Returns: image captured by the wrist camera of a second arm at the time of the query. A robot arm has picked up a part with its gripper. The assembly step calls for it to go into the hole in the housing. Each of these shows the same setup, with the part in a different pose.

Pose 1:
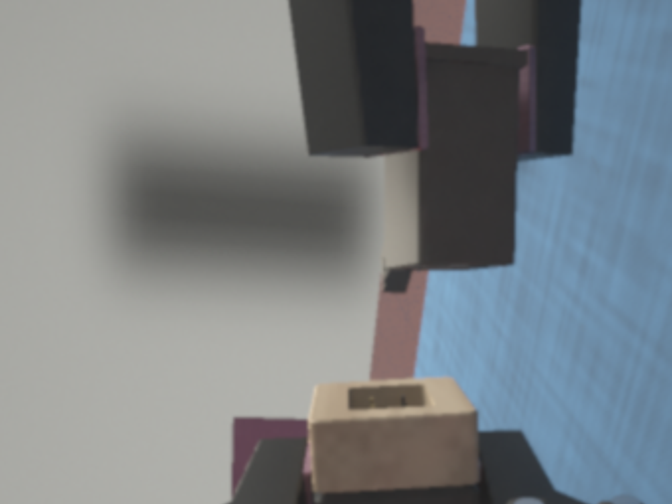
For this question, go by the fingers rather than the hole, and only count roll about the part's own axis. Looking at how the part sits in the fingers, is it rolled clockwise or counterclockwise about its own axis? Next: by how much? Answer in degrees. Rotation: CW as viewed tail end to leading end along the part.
clockwise, 27 degrees

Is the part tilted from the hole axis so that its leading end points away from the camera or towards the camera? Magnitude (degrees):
towards, 5 degrees

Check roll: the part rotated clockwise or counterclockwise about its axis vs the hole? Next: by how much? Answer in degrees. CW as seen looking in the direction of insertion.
counterclockwise, 12 degrees

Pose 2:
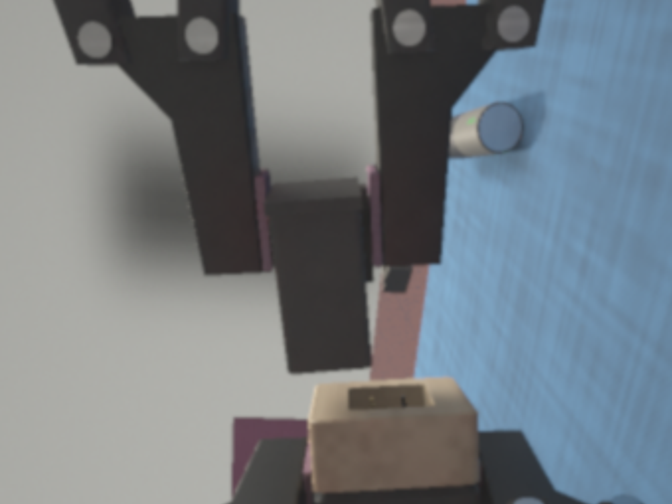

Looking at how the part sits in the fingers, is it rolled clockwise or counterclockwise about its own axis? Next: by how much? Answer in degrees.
0 degrees

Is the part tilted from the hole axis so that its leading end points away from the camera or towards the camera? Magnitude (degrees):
away, 11 degrees

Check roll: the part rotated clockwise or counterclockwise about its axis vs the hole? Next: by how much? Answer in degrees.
0 degrees

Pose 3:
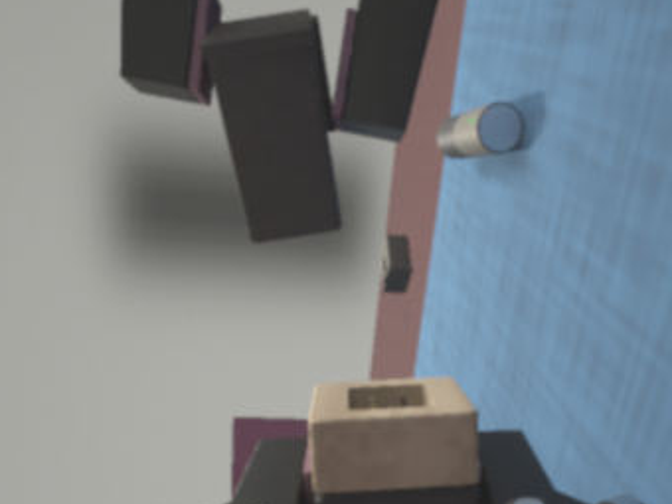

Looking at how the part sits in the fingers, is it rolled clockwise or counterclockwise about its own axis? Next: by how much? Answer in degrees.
counterclockwise, 6 degrees

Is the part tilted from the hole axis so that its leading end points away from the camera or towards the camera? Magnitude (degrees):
away, 20 degrees

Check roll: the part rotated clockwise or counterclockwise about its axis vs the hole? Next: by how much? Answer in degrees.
counterclockwise, 1 degree

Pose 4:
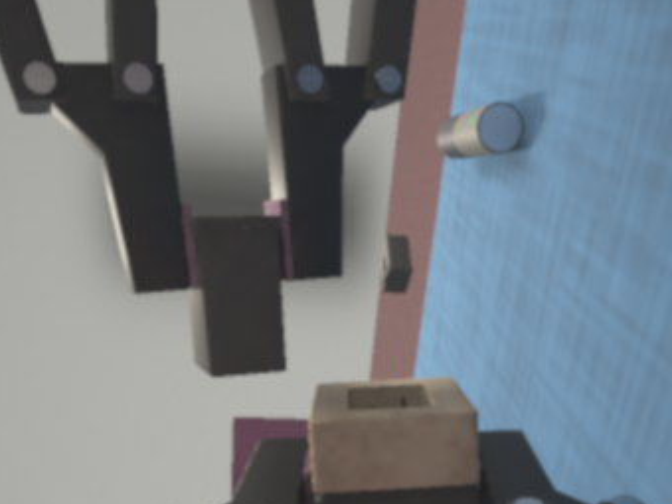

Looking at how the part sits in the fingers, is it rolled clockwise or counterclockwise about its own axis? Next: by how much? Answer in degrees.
0 degrees

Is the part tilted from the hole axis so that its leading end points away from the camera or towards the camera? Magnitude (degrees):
towards, 1 degree

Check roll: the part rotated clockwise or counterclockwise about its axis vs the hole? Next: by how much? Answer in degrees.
counterclockwise, 19 degrees

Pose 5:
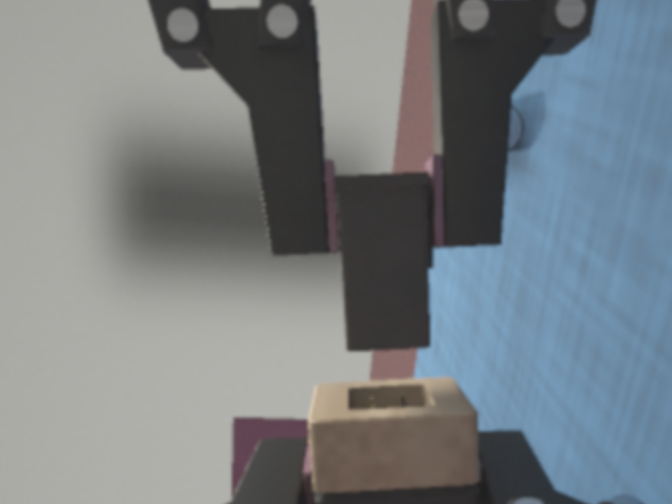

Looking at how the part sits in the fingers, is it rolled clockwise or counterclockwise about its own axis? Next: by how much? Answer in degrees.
0 degrees

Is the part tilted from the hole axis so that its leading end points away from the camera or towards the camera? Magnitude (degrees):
0 degrees

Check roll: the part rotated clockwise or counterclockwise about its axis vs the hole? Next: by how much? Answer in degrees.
0 degrees

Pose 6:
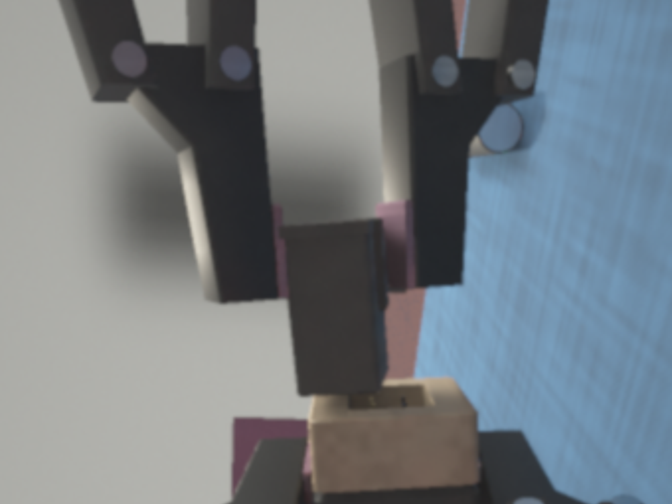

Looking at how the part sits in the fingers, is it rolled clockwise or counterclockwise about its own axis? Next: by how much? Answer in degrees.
clockwise, 29 degrees

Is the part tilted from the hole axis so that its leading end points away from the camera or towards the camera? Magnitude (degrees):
away, 2 degrees

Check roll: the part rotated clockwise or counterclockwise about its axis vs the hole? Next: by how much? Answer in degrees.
clockwise, 7 degrees

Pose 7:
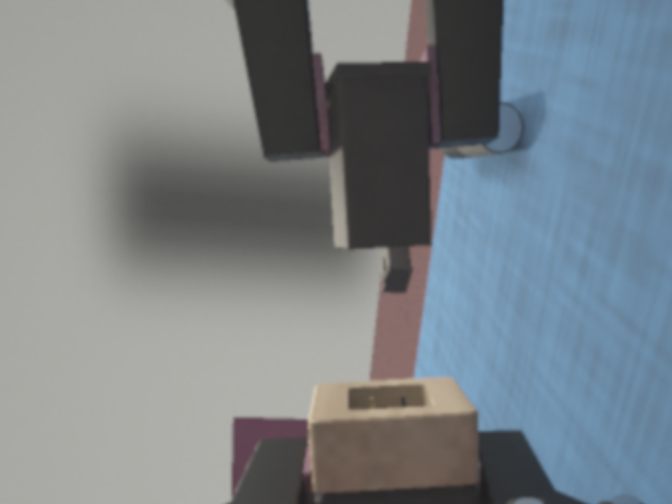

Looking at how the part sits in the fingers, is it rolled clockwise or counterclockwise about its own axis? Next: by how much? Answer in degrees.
counterclockwise, 7 degrees

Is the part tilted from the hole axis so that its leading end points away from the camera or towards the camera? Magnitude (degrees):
0 degrees

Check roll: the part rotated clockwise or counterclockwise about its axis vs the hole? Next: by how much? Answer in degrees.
counterclockwise, 7 degrees

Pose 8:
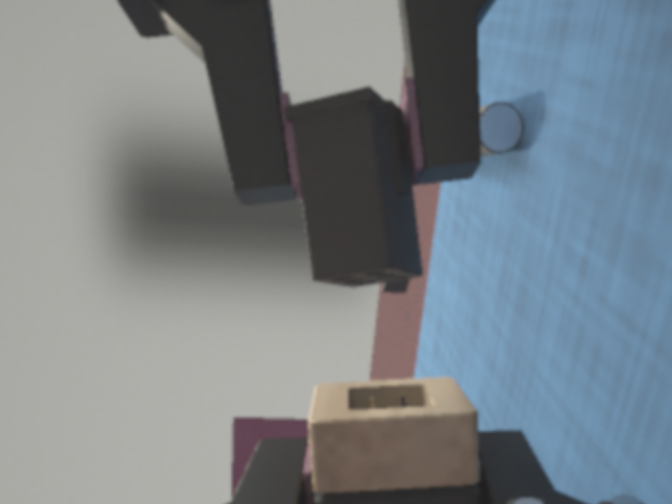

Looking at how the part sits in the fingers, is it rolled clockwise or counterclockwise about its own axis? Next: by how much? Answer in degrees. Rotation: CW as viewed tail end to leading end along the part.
clockwise, 20 degrees

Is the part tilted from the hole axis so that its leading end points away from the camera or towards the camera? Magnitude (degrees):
towards, 9 degrees

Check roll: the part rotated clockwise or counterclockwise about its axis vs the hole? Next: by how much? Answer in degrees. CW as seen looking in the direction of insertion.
clockwise, 20 degrees
